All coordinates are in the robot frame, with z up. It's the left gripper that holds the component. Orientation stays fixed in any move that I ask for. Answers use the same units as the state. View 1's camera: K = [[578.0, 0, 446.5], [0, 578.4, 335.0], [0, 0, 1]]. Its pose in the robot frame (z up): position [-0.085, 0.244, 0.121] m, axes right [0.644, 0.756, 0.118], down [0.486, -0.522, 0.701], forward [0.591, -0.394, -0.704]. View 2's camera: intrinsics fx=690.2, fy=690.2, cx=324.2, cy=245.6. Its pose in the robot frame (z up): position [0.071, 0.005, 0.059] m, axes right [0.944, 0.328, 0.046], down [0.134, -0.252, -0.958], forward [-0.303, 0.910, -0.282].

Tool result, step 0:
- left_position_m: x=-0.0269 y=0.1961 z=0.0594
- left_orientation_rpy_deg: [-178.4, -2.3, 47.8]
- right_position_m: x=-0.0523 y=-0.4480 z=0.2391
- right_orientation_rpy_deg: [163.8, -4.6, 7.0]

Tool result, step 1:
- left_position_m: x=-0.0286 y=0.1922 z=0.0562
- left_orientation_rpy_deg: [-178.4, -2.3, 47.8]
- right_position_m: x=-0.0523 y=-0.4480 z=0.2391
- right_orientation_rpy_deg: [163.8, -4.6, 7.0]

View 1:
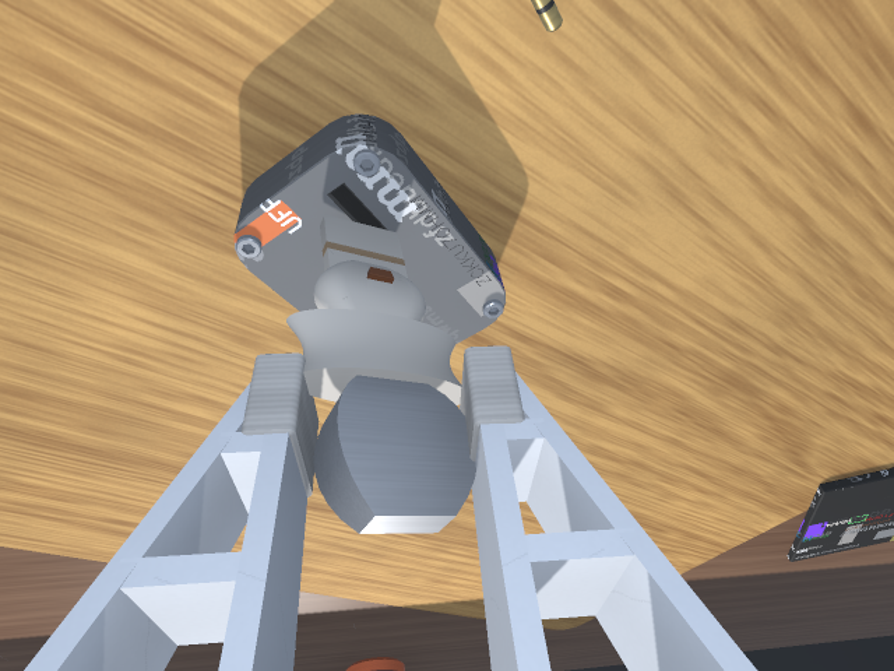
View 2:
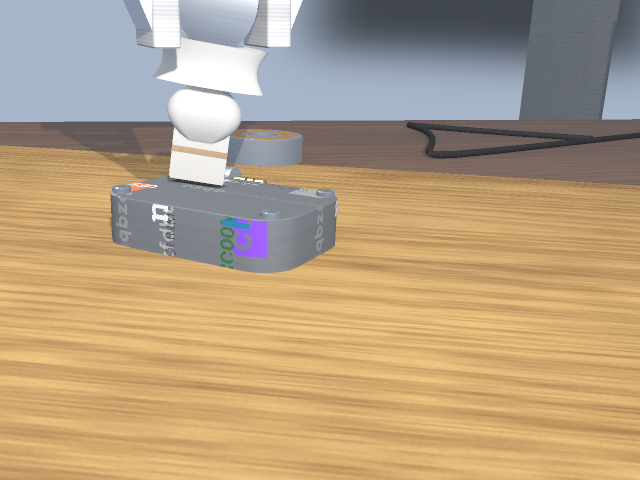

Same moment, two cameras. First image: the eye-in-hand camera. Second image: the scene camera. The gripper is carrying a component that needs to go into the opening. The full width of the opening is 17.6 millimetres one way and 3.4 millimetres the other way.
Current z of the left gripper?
0.0562 m
